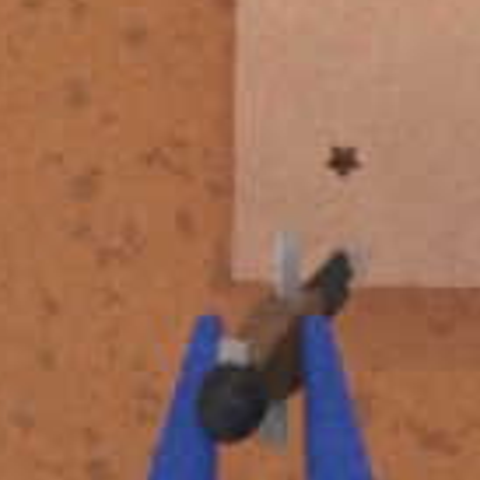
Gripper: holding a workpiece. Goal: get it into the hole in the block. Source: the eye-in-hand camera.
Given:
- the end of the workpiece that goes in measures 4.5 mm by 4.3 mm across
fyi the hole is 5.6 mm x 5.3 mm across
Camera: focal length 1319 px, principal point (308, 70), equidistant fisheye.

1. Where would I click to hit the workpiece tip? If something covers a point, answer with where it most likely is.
(358, 255)

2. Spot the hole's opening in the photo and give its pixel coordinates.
(343, 160)

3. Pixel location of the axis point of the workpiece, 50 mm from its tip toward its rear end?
(244, 387)

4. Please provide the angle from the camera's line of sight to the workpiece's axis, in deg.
19 deg

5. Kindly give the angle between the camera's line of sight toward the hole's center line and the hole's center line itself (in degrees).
9 deg

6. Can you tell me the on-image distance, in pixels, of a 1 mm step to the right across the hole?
7.1

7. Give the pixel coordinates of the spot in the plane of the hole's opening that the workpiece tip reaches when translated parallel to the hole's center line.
(363, 229)

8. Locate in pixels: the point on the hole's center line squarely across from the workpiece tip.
(336, 180)

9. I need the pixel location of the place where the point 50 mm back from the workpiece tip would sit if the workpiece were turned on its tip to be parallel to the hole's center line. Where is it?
(335, 373)

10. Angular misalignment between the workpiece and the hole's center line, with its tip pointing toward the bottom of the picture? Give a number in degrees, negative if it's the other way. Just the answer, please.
-2

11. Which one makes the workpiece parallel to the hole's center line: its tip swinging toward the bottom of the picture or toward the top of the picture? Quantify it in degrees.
down, 2 deg

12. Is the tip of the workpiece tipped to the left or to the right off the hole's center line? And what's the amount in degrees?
right, 10 deg

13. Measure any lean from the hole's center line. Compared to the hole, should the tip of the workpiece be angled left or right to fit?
Left.

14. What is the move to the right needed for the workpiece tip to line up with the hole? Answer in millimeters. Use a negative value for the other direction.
-2.9

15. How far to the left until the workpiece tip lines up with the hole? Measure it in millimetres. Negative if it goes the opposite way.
2.9

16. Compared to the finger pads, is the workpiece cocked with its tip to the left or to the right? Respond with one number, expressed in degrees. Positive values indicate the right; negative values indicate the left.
16

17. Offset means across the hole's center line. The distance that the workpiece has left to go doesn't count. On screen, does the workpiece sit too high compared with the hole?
No

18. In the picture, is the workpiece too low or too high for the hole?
It's too low in the picture.

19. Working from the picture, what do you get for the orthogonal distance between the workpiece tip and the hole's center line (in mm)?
10.1 mm
